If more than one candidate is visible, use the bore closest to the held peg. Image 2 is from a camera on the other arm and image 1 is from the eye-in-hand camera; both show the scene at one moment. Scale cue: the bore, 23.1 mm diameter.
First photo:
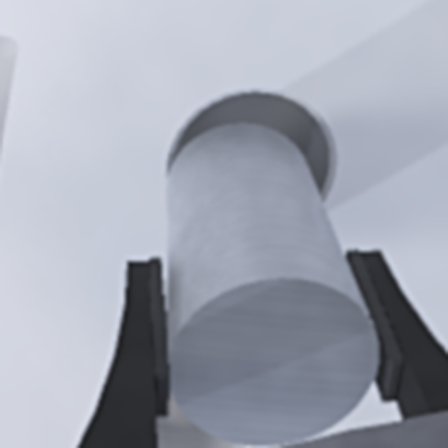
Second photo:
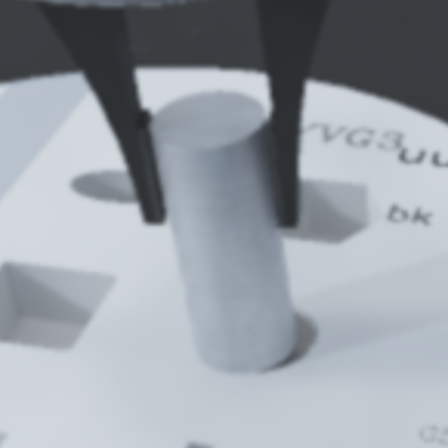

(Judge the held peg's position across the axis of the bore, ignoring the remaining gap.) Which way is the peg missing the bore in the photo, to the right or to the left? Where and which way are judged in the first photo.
It's missing it to the left.
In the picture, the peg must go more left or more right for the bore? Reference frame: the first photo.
More right
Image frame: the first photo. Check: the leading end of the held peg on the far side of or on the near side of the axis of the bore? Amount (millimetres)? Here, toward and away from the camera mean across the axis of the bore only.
2.3 mm to the far side
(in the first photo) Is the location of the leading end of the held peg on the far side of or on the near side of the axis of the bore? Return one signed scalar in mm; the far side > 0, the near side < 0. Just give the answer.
2.3
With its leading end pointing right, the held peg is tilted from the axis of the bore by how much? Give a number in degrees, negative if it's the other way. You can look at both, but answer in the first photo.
2.4
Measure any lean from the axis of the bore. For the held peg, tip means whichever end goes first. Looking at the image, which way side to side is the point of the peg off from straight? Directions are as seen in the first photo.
Right
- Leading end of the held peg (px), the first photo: x=238, y=189
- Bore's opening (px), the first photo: x=252, y=167
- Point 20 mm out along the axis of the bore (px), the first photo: x=273, y=221
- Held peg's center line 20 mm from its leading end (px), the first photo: x=250, y=246
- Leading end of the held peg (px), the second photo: x=245, y=341
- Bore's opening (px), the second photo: x=257, y=334
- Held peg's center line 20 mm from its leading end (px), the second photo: x=231, y=258
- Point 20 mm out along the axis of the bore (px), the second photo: x=248, y=252
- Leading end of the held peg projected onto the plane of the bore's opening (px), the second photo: x=246, y=344
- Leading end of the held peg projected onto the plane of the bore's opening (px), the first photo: x=238, y=188
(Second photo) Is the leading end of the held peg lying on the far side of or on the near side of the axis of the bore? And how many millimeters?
2.7 mm to the near side
